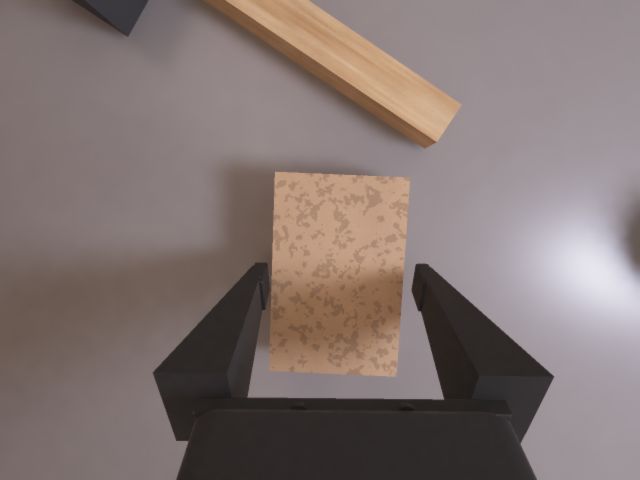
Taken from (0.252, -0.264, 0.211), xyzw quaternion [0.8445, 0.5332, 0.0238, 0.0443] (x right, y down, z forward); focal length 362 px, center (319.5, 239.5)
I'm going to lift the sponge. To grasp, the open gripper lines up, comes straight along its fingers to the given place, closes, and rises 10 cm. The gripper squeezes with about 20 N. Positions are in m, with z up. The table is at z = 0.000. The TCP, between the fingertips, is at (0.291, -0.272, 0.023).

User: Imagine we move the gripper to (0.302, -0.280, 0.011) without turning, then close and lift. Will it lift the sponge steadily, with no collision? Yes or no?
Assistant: Yes
